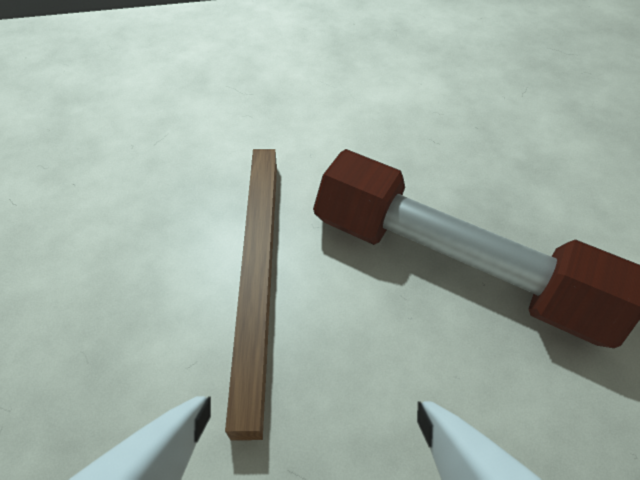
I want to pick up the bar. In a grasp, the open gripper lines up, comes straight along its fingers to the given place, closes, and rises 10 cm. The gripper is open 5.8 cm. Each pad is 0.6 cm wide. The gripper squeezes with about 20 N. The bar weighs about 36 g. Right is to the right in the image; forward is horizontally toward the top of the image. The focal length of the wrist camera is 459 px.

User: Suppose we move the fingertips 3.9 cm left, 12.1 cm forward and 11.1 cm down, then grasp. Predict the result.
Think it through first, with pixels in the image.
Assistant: Open fingertips: (205, 262) and (297, 265)
Their height above the table: 0.8 cm
Way in: clear.
The fingers overlap it by 1.6 cm from their tips.
Width at the pads: 1.6 cm
Once gripped, the pads press on it head-on.
Weight: about 36 g
Center of mass: (256, 269)
The pads can hold that.
Answer: It's held firmly, and lifts cleanly.
